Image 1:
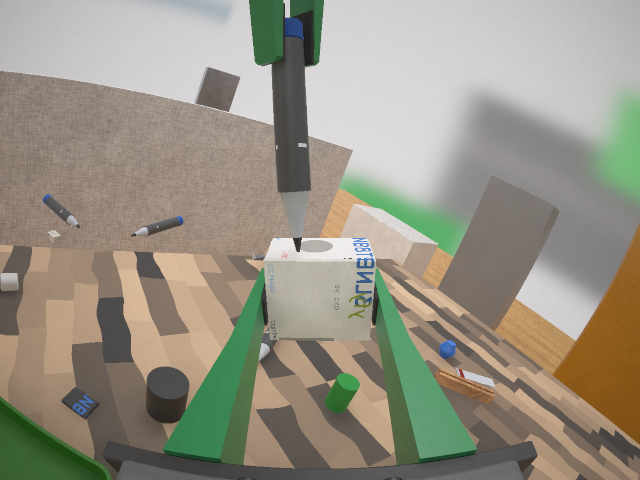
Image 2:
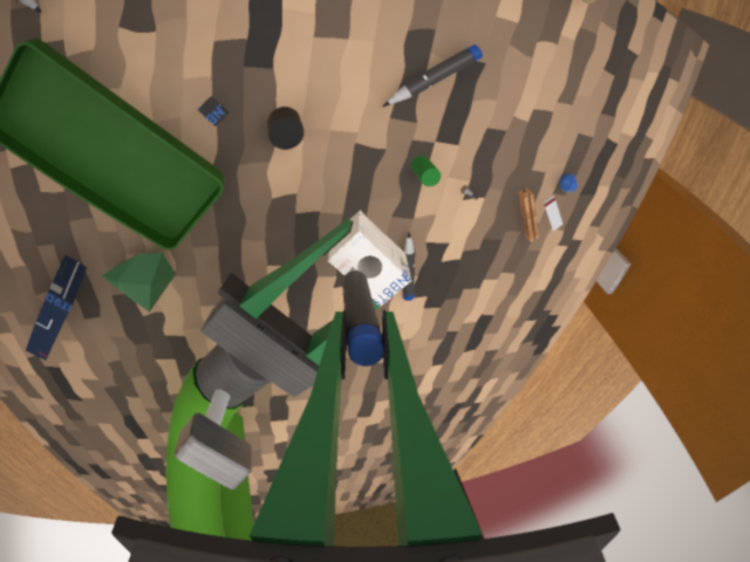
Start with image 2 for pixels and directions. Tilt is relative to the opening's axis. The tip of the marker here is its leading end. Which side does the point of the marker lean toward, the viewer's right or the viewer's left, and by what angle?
The viewer's left, 4°
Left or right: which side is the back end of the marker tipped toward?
Right
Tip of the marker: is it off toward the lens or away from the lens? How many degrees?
Away from the lens, 9°
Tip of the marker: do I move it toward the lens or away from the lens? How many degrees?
Toward the lens, 9°
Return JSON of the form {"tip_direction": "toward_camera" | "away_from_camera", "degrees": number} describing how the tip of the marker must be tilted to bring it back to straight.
{"tip_direction": "toward_camera", "degrees": 9}
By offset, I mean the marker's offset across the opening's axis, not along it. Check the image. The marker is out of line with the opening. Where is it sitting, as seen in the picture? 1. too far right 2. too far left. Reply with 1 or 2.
2
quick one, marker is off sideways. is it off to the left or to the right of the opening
to the left
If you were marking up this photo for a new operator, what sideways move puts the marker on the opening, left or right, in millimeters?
Right, 11 mm
